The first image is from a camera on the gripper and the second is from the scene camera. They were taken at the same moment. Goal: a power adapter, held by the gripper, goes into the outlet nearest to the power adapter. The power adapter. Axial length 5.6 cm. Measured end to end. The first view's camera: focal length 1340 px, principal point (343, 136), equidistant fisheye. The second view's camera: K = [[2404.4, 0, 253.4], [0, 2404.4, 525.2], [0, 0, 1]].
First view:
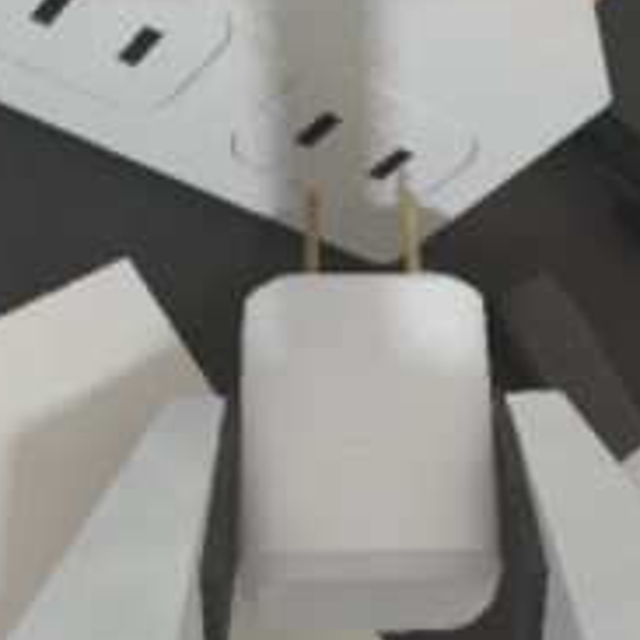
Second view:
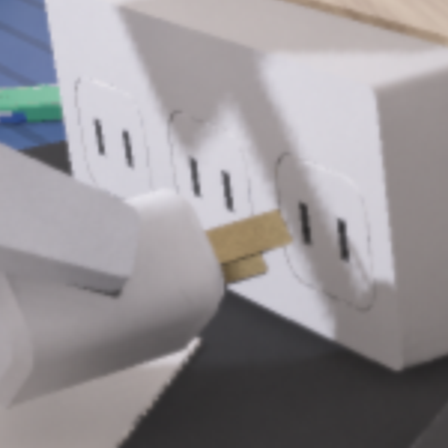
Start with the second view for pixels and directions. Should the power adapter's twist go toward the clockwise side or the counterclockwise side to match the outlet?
clockwise
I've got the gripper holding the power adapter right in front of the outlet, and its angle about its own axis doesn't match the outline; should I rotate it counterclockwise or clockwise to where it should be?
Rotate it 37° clockwise.
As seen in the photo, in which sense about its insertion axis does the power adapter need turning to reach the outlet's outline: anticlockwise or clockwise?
clockwise
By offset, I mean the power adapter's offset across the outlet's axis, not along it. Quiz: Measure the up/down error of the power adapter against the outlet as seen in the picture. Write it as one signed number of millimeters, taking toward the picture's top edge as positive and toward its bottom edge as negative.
+1.1 mm
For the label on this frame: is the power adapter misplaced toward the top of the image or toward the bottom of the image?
Top
